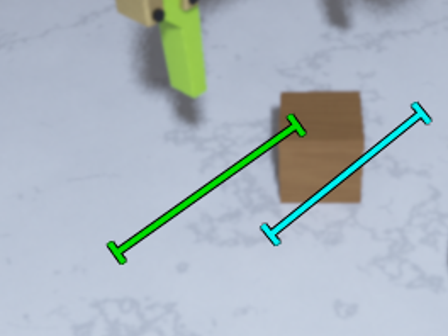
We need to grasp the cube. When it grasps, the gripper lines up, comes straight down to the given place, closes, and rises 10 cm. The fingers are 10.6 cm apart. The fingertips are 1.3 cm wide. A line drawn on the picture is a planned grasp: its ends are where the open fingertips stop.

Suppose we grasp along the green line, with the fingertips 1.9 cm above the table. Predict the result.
A finger hits the cube on the way in.
